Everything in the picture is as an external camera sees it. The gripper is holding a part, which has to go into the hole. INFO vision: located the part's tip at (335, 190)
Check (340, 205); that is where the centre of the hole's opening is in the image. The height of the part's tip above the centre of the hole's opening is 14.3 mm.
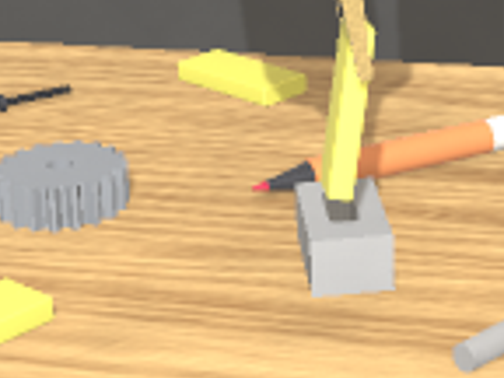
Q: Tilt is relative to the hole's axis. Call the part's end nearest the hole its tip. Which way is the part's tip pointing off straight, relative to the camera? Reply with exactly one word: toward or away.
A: toward
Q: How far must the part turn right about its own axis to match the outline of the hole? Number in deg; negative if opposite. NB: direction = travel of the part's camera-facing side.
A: 0
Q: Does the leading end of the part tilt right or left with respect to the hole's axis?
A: Left
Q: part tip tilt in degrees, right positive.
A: -10
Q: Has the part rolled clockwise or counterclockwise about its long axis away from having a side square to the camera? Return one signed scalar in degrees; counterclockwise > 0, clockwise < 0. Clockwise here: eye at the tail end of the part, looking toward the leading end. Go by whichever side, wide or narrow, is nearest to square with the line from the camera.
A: 9
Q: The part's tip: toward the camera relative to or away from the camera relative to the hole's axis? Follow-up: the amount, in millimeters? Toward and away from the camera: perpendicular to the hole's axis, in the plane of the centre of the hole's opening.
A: Hard to tell from this view: probably between 23 mm toward and 10 mm toward. I'd look again from closer, or from another side.
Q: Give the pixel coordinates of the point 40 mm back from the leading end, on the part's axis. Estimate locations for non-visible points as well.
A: (352, 70)
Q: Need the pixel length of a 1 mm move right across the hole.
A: 3.0
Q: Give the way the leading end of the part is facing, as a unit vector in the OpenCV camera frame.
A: [-0.14, 0.99, 0.08]
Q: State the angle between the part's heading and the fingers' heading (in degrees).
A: 23 degrees
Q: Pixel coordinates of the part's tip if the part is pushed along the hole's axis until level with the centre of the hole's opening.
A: (336, 231)
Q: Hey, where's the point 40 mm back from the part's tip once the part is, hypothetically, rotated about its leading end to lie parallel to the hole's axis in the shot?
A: (330, 73)
